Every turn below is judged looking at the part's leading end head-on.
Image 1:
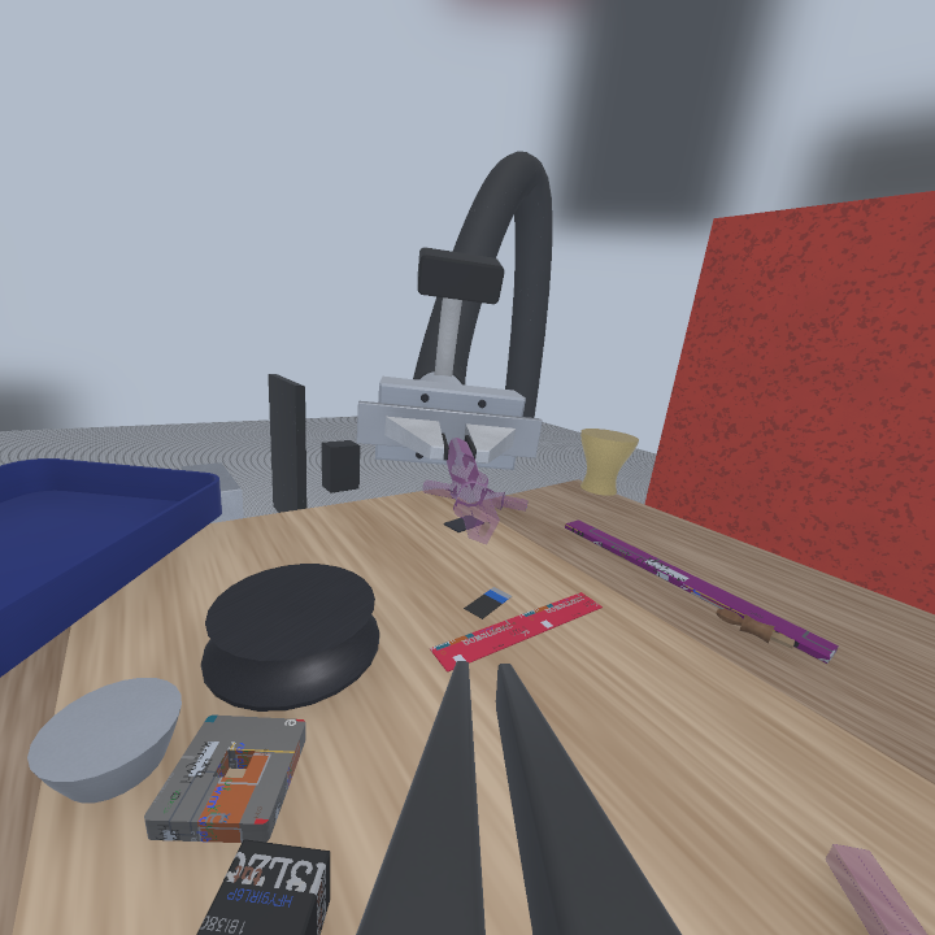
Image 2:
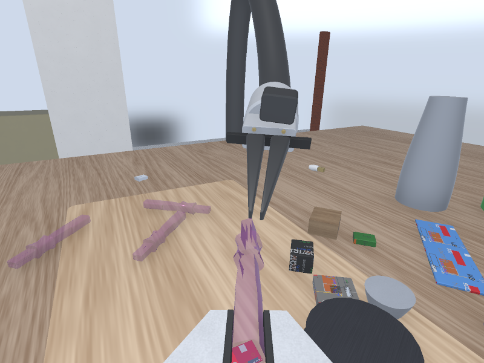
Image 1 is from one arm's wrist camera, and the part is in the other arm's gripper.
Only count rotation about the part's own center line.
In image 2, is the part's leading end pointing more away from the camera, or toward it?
Away

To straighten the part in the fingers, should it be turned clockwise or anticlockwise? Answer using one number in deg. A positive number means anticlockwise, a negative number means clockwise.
19
